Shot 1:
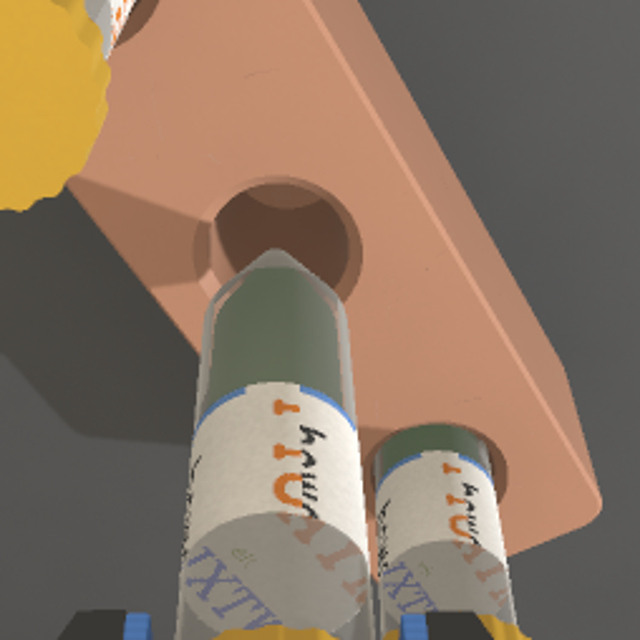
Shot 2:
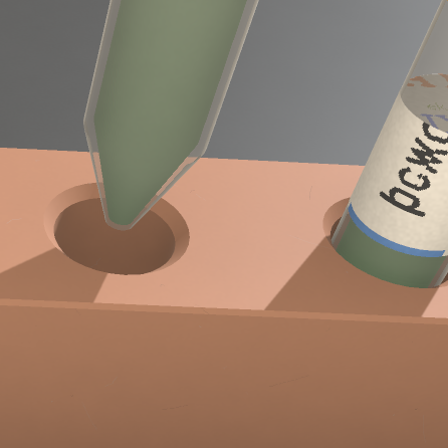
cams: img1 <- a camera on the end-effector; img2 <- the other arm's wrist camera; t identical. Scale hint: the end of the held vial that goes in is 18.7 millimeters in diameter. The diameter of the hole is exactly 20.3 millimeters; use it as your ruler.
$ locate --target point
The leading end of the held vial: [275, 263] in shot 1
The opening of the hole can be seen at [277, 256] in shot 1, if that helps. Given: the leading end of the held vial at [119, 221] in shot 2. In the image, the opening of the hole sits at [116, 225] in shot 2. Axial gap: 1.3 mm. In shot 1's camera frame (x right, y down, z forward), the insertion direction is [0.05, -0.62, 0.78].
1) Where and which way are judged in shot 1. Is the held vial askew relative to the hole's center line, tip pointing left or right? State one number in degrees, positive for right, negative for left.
-2.7
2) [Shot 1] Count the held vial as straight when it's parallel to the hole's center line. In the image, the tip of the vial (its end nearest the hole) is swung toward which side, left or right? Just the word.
left
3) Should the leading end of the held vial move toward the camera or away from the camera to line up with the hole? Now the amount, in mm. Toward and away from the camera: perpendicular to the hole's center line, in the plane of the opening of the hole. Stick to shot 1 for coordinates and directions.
0 mm
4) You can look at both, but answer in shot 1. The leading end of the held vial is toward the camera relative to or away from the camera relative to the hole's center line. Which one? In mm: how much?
0 mm
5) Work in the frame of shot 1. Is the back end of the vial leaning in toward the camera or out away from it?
away
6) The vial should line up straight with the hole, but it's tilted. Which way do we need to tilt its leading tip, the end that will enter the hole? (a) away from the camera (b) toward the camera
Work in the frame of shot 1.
a
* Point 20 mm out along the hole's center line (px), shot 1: [270, 330]
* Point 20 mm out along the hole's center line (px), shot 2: [139, 119]
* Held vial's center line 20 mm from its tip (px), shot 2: [150, 112]
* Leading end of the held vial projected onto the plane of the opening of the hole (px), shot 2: [118, 227]
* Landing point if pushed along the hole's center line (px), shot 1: [275, 259]
